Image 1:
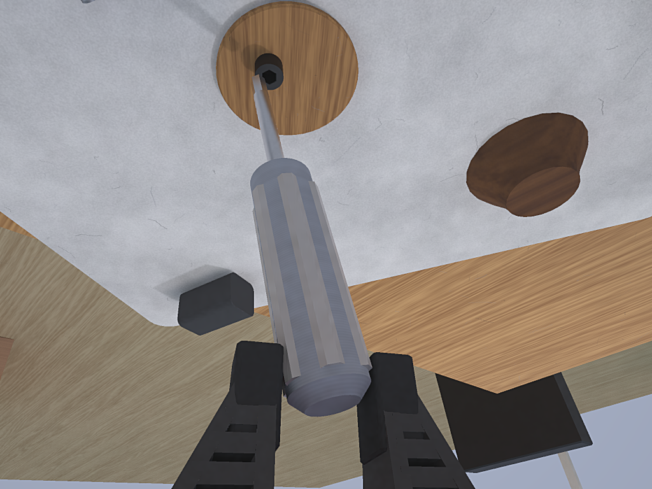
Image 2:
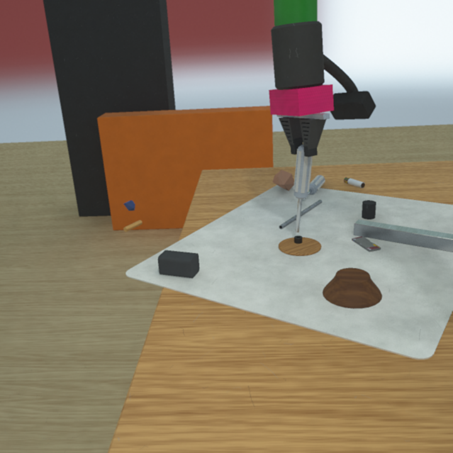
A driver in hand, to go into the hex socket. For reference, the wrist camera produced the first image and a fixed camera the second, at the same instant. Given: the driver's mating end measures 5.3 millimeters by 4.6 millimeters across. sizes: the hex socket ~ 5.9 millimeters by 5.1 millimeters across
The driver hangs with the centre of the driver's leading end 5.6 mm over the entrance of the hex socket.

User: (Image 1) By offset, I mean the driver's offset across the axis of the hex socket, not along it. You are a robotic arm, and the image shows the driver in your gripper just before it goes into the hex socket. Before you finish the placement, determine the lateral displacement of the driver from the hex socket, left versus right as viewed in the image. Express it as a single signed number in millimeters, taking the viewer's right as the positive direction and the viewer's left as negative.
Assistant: -4.3 mm
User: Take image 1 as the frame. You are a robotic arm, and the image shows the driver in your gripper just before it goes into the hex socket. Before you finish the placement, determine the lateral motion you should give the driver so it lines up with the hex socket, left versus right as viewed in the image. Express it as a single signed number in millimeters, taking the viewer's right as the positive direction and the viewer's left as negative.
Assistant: +4.3 mm
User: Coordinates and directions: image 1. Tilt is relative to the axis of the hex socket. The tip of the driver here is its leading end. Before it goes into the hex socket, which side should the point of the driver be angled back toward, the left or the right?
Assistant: It should be angled back toward the right.
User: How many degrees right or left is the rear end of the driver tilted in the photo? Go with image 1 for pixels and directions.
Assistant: 7° right.
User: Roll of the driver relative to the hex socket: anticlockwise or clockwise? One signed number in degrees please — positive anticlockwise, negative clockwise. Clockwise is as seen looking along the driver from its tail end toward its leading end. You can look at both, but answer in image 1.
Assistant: -9
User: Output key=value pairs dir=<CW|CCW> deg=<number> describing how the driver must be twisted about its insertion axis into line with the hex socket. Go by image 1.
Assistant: dir=CCW deg=9
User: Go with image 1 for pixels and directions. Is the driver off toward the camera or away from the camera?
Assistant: toward the camera
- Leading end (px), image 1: (257, 80)
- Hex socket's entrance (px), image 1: (269, 77)
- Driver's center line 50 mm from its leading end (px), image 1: (279, 175)
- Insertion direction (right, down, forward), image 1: [-0.11, -0.80, 0.59]
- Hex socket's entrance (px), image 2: (298, 237)
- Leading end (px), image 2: (297, 231)
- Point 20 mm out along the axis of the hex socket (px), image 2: (298, 222)
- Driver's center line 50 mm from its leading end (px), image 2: (300, 197)
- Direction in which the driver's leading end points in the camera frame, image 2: [-0.03, 0.90, 0.45]
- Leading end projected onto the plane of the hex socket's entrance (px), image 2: (297, 235)
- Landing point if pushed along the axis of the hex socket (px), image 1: (257, 72)
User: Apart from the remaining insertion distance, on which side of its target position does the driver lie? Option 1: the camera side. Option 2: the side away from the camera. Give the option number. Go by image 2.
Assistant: 2
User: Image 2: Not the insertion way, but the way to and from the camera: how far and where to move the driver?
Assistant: 4.5 mm closer to the camera
